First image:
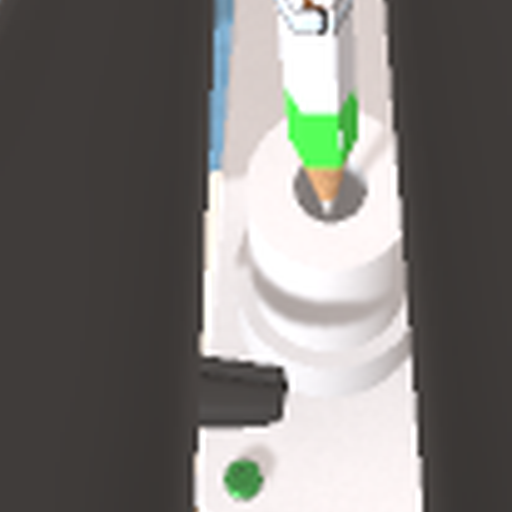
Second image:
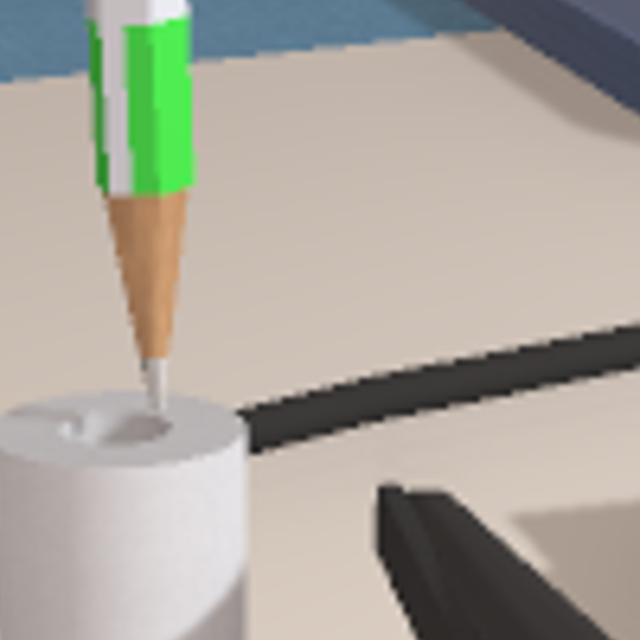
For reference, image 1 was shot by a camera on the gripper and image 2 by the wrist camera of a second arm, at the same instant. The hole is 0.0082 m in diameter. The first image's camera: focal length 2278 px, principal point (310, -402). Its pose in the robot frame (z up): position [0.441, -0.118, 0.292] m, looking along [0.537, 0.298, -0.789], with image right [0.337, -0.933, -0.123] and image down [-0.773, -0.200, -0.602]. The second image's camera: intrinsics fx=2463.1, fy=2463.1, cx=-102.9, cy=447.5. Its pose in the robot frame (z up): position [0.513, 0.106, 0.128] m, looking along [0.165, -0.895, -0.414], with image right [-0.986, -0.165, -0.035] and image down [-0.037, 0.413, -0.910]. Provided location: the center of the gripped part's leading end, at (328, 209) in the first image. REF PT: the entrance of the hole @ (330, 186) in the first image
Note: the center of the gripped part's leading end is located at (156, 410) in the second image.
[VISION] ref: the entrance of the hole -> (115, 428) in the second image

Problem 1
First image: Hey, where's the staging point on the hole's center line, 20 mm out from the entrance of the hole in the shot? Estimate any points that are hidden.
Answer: (331, 109)

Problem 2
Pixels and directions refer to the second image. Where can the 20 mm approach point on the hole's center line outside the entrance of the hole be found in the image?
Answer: (109, 157)

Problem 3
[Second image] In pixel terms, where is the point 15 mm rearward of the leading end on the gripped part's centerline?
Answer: (146, 210)

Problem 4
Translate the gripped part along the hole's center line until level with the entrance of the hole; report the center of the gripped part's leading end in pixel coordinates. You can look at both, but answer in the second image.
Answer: (157, 425)

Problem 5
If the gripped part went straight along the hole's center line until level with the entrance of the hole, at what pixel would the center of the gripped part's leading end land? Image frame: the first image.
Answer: (328, 213)

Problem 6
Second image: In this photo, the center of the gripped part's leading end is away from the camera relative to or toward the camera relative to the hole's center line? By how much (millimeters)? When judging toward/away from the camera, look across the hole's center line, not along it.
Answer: Away, 0.5 mm

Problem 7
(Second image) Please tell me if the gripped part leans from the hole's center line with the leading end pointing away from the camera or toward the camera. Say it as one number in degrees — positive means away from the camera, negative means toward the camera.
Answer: 2

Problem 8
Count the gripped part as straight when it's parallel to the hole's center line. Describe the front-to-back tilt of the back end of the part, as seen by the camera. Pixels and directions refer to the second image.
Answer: Leaning toward the camera

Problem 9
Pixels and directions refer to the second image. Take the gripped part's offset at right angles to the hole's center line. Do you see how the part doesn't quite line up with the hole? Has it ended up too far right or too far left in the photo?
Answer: It's ended up too far right.

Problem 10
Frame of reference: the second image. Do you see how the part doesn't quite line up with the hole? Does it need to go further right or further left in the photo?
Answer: It needs to go further left.
